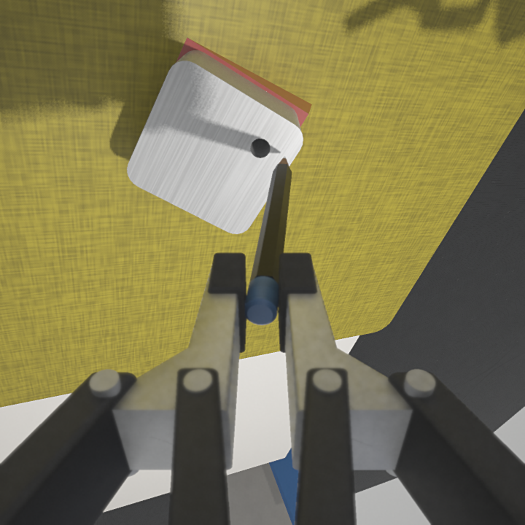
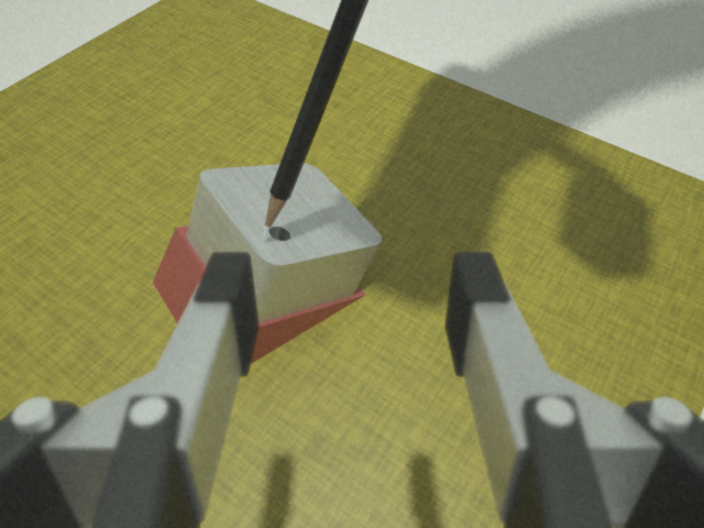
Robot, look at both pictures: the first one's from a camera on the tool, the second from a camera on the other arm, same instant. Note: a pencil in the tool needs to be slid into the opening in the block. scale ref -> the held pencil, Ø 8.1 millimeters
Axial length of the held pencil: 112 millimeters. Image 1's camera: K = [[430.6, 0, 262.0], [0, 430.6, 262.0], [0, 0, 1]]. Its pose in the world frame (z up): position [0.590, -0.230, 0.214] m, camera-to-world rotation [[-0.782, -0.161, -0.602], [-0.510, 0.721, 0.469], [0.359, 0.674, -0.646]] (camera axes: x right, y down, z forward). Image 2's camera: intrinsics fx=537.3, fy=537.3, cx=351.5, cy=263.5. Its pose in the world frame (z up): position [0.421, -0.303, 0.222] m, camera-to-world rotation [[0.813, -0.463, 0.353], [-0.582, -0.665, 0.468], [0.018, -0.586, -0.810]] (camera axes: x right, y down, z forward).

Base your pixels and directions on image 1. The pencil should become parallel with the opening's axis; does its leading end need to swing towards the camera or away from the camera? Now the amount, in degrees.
1 deg towards
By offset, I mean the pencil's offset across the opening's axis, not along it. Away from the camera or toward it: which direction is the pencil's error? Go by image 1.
Away from the camera.
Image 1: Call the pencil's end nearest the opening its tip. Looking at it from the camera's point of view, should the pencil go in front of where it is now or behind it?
front
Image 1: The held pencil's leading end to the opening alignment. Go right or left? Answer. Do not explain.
Left
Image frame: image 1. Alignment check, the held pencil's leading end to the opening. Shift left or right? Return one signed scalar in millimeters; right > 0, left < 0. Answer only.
-10.9
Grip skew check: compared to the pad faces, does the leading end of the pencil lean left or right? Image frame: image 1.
Right
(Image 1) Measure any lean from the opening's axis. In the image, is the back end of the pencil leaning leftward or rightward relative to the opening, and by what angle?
Leftward, 5°
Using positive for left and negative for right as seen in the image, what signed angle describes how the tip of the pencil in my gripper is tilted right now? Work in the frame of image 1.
-5°
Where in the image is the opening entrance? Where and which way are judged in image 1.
(260, 148)
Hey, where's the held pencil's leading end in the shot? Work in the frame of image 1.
(284, 157)
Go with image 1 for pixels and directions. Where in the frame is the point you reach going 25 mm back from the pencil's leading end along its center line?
(281, 177)
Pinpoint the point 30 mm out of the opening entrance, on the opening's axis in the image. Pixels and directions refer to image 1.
(259, 172)
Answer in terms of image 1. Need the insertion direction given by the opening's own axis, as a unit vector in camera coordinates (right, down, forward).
[0.00, -0.55, 0.84]
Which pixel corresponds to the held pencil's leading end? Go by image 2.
(264, 234)
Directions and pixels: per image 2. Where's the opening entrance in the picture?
(279, 233)
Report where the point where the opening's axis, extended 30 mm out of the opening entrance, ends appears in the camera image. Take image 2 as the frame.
(301, 172)
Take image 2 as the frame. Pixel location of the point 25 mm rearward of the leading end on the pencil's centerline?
(285, 180)
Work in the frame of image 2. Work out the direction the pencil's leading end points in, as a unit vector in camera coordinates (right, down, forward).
[-0.39, 0.77, 0.51]
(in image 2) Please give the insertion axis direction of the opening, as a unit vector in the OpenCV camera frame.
[-0.36, 0.73, 0.59]
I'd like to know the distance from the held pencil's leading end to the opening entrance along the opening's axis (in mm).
4.2
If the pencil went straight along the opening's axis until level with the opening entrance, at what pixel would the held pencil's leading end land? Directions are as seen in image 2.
(261, 243)
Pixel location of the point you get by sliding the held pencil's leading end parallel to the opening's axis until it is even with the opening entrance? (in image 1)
(284, 153)
